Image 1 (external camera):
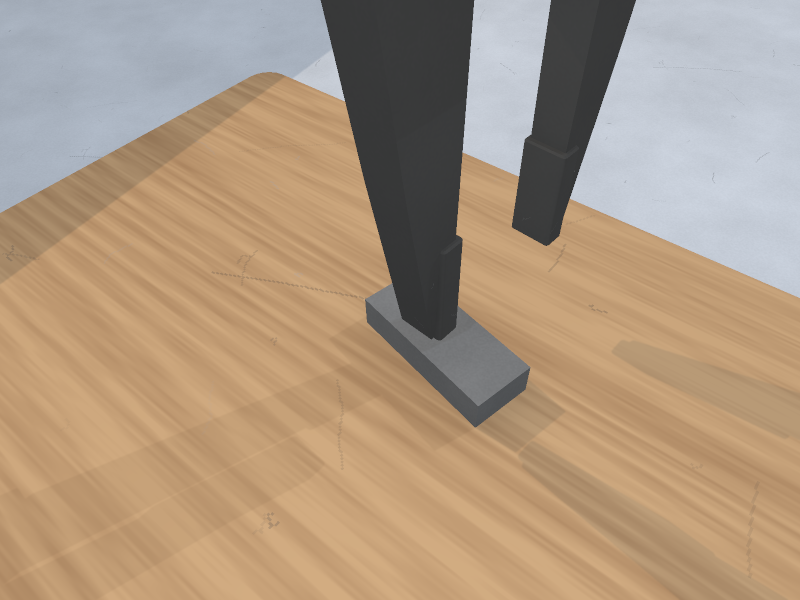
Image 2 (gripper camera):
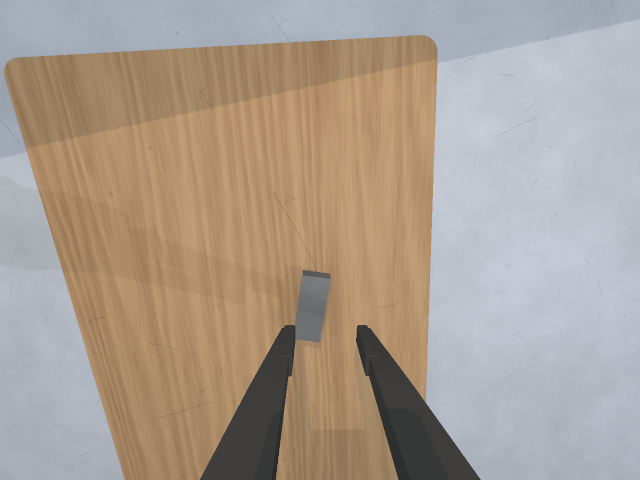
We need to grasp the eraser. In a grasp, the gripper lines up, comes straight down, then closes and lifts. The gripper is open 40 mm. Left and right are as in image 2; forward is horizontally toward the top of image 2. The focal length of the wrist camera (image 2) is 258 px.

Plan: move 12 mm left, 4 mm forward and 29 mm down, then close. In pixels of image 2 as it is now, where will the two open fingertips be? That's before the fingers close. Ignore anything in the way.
(281, 307) and (334, 307)

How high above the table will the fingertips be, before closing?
4 mm

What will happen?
It's held firmly, and lifts cleanly.

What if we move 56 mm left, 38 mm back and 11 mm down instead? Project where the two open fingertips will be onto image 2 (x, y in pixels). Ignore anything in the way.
(220, 373) and (275, 373)

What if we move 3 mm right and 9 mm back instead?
(300, 345) and (361, 345)

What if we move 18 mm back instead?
(296, 358) and (355, 358)

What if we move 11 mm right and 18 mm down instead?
(312, 319) and (367, 319)

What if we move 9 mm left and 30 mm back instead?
(282, 373) and (341, 373)
